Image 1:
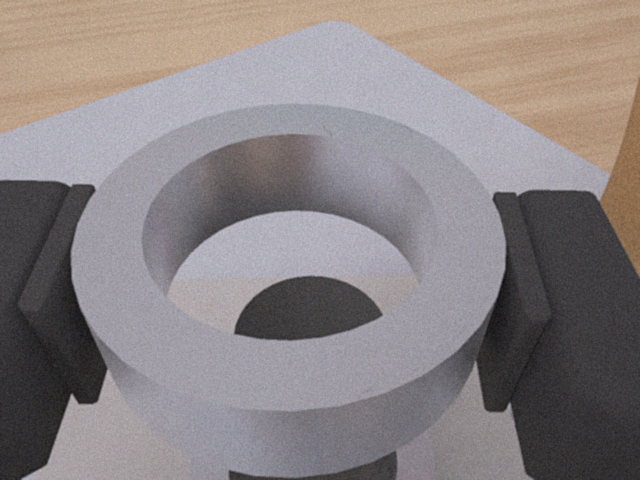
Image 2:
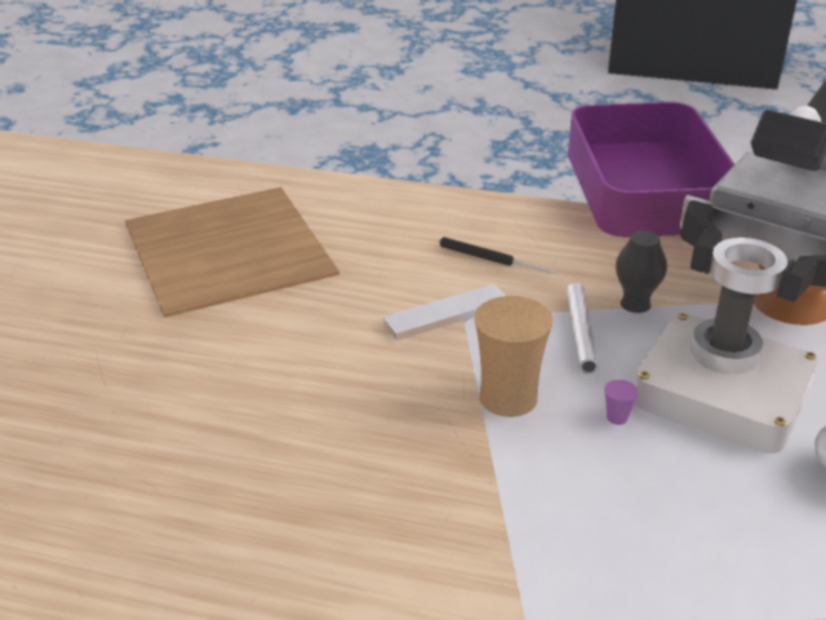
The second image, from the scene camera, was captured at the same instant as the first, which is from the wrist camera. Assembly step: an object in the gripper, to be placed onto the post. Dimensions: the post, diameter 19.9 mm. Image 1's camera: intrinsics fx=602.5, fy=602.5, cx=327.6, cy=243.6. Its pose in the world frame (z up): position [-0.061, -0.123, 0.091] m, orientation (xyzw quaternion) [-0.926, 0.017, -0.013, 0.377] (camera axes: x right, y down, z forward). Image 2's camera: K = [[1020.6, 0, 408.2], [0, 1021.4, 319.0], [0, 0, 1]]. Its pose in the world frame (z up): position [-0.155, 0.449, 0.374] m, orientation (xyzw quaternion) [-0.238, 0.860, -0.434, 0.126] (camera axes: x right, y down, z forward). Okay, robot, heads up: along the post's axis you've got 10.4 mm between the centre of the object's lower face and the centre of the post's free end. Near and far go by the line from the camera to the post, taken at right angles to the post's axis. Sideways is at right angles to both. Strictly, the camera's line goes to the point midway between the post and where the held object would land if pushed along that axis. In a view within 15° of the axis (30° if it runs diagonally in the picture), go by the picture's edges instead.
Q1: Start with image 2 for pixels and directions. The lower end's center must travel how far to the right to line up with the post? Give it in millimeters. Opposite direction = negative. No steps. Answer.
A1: -2.2
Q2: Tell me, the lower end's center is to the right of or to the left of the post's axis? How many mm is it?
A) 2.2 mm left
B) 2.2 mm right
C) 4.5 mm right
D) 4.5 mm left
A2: B
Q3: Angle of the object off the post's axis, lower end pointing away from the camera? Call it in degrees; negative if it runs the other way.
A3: 0
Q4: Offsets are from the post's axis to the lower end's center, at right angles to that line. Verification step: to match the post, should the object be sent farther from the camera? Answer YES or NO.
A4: NO
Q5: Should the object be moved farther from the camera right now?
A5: No
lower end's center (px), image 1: x=294, y=297
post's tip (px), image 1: x=311, y=333
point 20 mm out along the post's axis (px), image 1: x=309, y=220
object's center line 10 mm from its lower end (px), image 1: x=292, y=234
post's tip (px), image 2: x=738, y=289
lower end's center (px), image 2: x=746, y=273
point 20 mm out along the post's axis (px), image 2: x=744, y=261
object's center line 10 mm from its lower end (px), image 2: x=749, y=259
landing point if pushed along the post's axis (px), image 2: x=742, y=288
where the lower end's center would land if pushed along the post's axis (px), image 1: x=297, y=350
